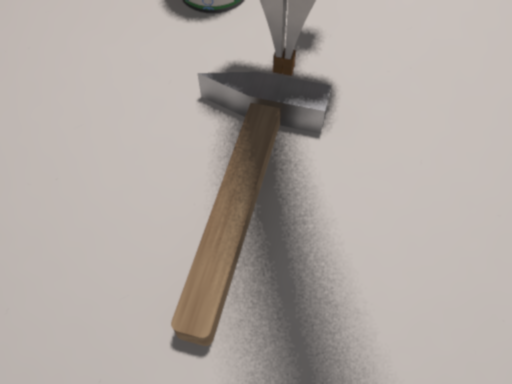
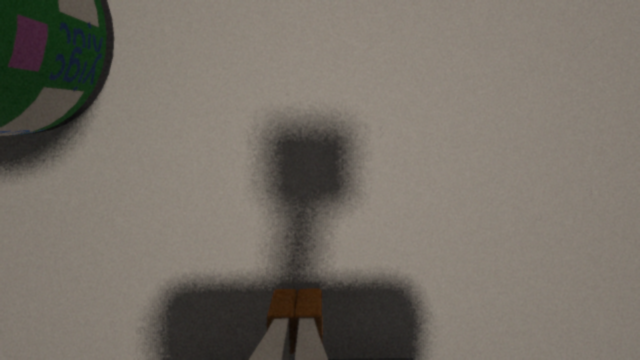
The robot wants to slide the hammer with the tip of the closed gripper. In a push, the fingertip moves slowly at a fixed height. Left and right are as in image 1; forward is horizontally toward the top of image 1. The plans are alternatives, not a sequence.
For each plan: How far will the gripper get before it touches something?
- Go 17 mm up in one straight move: All the way
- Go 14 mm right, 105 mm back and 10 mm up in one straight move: About 25 mm
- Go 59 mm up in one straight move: All the way
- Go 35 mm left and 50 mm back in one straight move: About 24 mm
